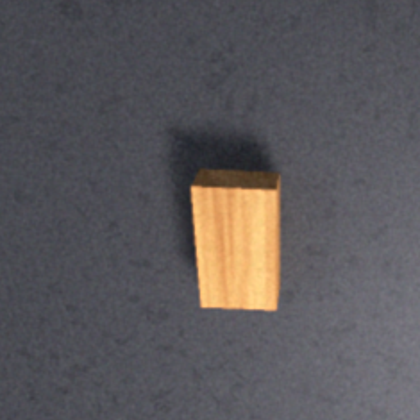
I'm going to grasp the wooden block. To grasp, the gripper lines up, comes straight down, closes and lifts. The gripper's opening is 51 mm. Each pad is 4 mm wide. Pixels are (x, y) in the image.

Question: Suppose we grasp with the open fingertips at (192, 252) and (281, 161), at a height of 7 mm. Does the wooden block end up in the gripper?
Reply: No.
